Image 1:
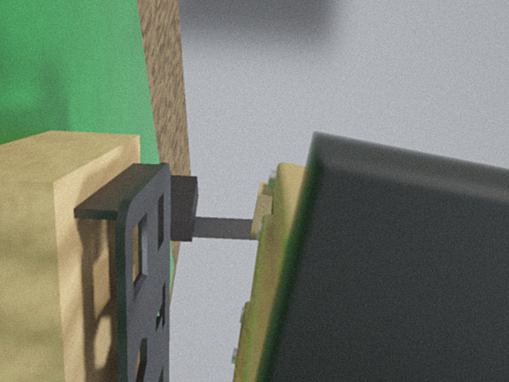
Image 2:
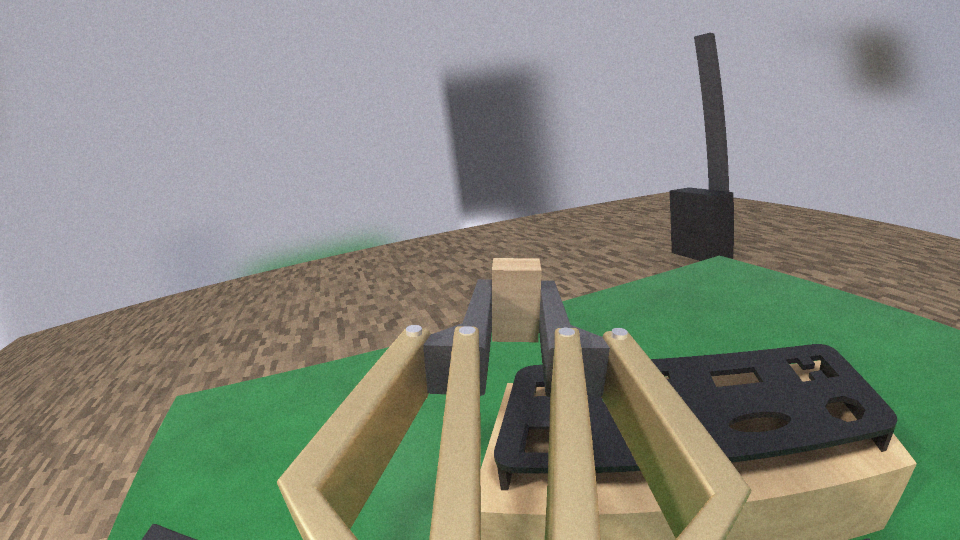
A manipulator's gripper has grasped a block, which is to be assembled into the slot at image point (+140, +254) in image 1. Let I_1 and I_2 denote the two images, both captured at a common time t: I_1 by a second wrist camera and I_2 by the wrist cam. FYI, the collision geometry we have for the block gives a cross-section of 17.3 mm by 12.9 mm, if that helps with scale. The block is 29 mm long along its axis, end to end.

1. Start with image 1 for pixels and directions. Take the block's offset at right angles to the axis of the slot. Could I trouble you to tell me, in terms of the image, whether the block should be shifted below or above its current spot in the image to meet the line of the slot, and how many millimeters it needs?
Below, 17.9 mm
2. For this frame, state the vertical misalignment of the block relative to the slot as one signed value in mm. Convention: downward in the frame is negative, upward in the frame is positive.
+17.9 mm
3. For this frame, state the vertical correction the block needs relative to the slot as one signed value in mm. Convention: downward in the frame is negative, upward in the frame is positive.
-17.9 mm
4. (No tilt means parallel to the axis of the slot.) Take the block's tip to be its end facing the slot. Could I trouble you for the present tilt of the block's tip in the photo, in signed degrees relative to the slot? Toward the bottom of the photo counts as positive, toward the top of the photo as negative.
-8°
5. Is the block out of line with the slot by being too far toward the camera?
No
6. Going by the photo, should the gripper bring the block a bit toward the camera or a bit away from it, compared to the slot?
A bit toward the camera, 10.0 mm.
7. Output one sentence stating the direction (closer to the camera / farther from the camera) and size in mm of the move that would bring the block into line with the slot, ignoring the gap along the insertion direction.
Move it 10.0 mm closer to the camera.
